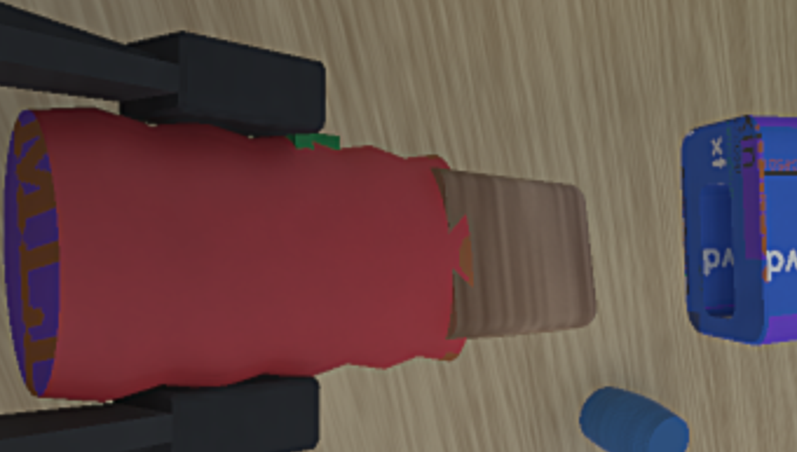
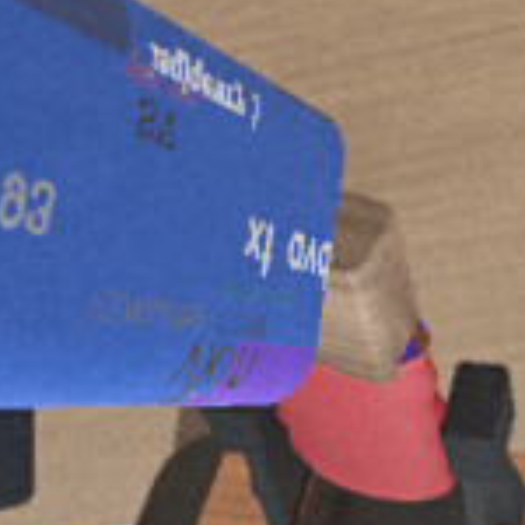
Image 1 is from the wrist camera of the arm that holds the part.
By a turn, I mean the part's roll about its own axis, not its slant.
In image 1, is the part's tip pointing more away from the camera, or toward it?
away
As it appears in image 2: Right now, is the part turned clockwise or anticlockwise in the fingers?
clockwise
